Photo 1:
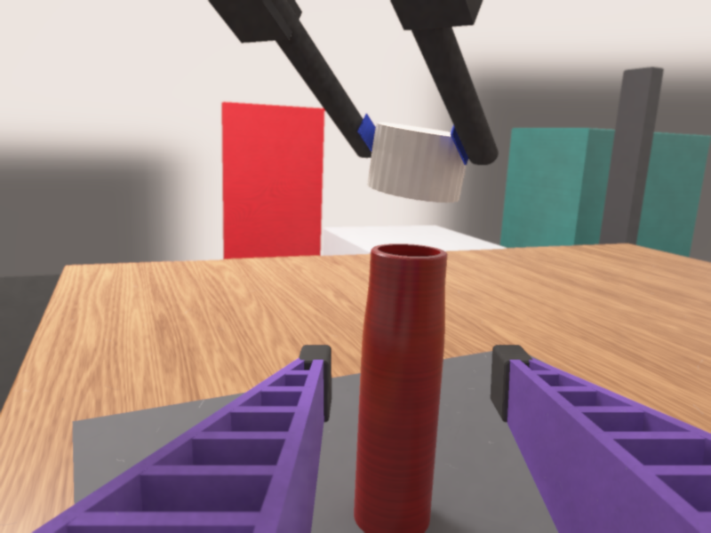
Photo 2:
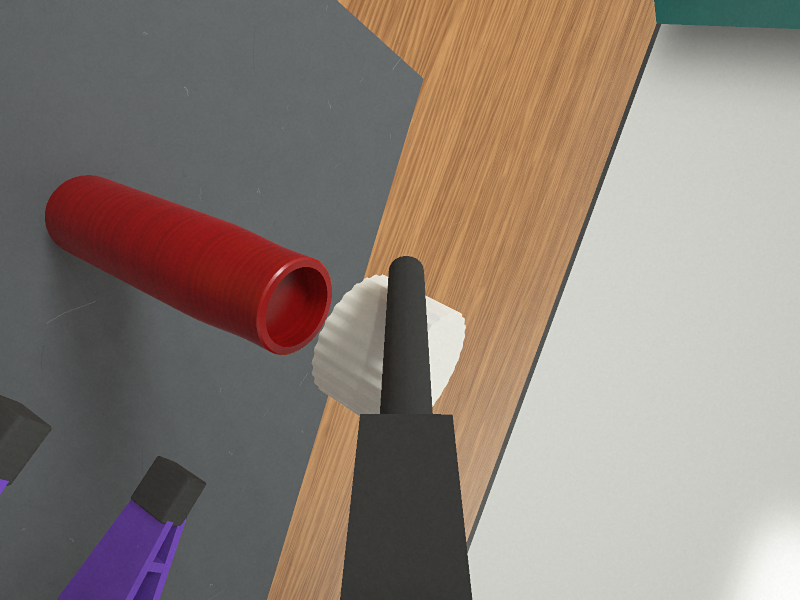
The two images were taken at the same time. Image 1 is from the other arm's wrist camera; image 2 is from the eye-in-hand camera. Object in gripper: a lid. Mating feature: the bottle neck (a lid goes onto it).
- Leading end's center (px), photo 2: (357,334)
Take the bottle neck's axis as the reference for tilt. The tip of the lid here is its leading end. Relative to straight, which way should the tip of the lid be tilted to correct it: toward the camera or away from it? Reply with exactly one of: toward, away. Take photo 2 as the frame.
away
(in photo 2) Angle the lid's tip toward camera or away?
away
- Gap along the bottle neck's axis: 25.3 mm
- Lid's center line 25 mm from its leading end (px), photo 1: (423,131)
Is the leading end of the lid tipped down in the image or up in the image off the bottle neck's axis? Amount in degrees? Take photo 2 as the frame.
Up, 6°
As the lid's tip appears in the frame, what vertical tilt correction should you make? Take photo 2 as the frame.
Tip tilted down
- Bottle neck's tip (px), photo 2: (298,307)
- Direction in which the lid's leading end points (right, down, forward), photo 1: [-0.15, 0.94, 0.30]
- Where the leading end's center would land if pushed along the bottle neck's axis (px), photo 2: (297,308)
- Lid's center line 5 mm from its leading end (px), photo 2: (370,342)
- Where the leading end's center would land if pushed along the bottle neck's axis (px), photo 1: (409,250)
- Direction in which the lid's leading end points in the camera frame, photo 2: [-0.80, -0.41, 0.44]
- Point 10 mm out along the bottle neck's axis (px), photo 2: (321,317)
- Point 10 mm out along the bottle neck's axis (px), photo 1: (410,227)
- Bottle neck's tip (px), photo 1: (408,250)
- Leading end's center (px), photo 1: (412,191)
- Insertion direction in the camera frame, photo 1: [-0.04, 0.97, 0.23]
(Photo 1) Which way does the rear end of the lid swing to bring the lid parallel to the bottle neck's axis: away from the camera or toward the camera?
Away
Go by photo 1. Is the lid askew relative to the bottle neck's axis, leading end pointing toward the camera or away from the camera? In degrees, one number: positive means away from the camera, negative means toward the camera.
4
